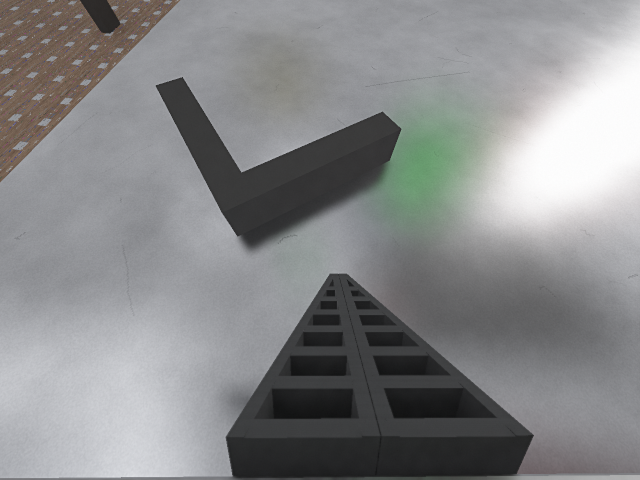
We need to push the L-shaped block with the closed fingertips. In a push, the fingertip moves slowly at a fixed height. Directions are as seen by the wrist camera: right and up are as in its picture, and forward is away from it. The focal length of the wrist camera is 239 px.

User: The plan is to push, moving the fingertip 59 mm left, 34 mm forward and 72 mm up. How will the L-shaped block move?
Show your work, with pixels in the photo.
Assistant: The push goes from (338, 282) to (237, 153).
In the photo, it goes mostly up.
The center of mass is at (260, 157). Projected to the push's height, it's at (262, 164).
The push's line passes left of the center of mass.
Pushing up, left of the center of mass, turns it clockwise.
Answer: It slides, and turns clockwise by about 20° (seen from above).

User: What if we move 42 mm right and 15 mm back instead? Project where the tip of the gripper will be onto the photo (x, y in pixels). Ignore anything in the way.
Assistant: (445, 289)
